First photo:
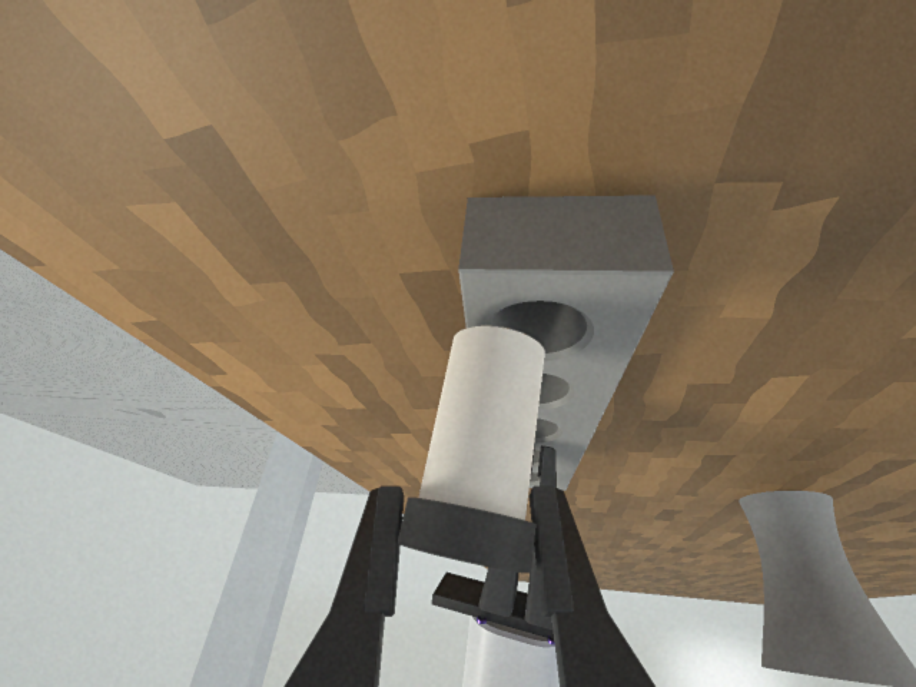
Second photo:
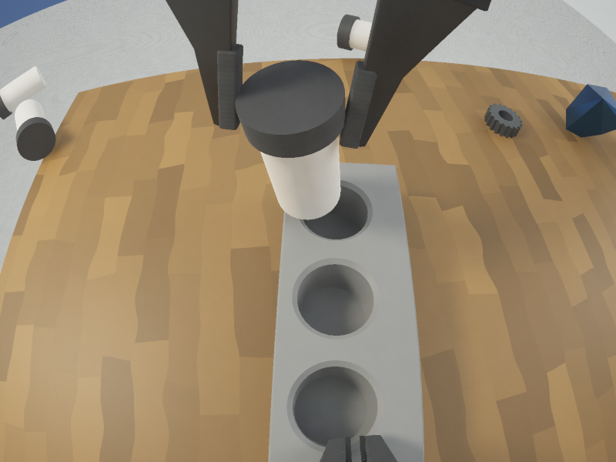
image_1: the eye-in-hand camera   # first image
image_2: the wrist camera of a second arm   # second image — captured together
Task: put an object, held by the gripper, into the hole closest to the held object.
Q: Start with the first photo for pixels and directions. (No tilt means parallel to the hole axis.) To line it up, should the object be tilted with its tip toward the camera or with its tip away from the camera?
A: Tilt it 8° with its tip away from the camera.

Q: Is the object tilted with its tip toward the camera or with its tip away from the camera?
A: It's tilted 8° with its tip toward the camera.

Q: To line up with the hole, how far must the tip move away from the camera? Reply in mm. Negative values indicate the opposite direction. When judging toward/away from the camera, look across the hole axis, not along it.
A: 3.7

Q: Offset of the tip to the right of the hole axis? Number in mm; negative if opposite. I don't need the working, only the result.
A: -12.2

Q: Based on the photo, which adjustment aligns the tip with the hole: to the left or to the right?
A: Right

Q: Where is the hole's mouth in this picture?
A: (537, 334)

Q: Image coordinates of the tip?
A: (498, 345)

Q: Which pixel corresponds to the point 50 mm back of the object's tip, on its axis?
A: (470, 514)

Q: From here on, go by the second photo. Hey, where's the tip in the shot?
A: (308, 192)

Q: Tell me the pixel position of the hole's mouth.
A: (335, 208)

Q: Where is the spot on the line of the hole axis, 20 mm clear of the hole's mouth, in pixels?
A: (338, 179)

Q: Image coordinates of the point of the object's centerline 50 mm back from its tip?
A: (293, 115)

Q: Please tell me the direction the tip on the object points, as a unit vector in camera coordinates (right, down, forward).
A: [0.10, 0.42, 0.90]

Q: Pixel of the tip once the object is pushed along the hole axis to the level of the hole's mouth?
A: (308, 201)

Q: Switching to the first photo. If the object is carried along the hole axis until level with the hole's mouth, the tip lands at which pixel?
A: (499, 327)

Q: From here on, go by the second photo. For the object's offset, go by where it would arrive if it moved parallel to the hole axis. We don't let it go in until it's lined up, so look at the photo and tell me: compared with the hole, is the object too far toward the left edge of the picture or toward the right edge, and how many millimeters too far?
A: Toward the left edge, 12.4 mm

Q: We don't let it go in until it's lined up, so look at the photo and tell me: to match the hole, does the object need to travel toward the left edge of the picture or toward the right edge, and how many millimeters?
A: Toward the right edge, 12.4 mm

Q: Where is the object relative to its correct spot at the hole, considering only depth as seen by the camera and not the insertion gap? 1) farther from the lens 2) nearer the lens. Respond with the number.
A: 1
